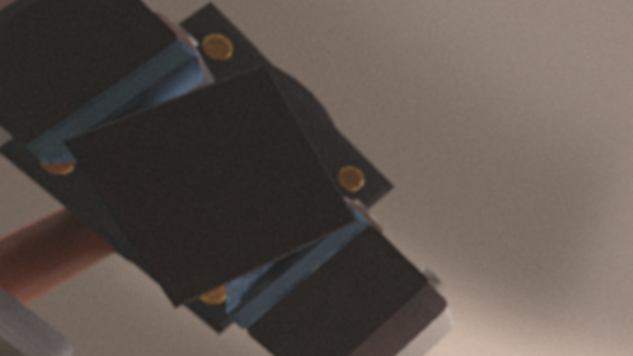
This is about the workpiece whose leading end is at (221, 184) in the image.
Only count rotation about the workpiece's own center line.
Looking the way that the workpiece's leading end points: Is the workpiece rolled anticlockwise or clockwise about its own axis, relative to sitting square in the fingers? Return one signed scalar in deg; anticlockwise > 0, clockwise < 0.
15.3
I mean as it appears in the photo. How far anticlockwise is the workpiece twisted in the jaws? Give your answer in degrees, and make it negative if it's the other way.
-15.3
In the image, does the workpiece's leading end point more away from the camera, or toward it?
Toward
